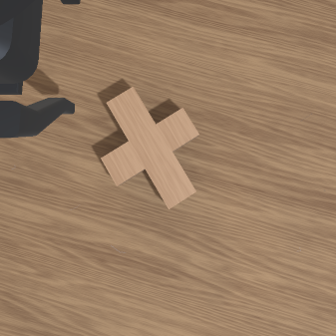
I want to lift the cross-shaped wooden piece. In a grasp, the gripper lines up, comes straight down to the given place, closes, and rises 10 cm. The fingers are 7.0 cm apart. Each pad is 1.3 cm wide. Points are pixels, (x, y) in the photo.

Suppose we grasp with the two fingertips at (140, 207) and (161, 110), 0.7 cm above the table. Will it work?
Yes.
